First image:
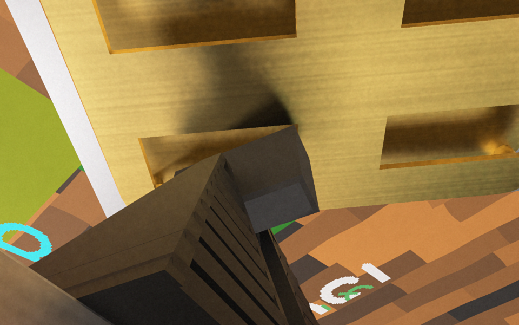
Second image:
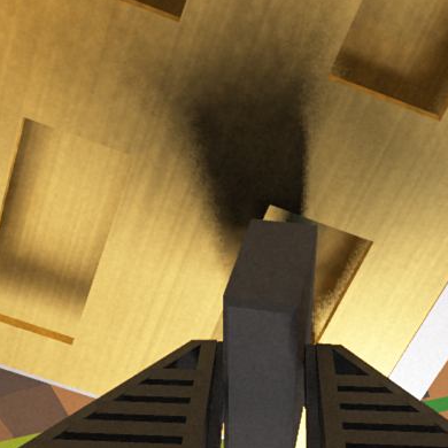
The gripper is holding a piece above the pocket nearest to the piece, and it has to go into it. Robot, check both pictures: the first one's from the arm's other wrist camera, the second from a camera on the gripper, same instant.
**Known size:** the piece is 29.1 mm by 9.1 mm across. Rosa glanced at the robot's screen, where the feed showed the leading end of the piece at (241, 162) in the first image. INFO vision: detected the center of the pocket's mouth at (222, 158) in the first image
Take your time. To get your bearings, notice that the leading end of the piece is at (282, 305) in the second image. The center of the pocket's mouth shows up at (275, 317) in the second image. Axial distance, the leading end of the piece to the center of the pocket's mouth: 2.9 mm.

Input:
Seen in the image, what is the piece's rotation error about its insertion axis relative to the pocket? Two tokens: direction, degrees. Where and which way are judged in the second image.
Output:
anticlockwise 19.9

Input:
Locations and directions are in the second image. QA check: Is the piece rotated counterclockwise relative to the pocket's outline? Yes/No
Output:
Yes

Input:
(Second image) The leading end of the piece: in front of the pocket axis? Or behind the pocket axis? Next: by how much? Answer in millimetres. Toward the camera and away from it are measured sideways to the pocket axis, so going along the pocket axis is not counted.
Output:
In front, 4.5 mm

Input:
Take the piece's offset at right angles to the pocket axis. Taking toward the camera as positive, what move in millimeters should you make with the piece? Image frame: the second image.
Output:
-4.5 mm

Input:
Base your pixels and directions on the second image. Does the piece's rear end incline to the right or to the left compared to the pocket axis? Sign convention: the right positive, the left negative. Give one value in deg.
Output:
-7.4

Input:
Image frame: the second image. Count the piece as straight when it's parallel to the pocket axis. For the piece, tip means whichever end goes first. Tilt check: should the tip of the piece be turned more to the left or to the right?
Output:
left
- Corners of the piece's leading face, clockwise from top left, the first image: (181, 171), (291, 127), (304, 154), (196, 194)
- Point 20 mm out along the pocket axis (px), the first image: (220, 223)
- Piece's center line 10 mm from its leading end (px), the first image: (239, 189)
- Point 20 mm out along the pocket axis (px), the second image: (270, 408)
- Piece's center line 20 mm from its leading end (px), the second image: (257, 396)
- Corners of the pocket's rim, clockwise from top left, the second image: (269, 204), (373, 241), (280, 413), (189, 383)
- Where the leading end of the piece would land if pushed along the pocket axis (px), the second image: (282, 293)
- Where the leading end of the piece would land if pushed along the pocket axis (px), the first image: (241, 154)
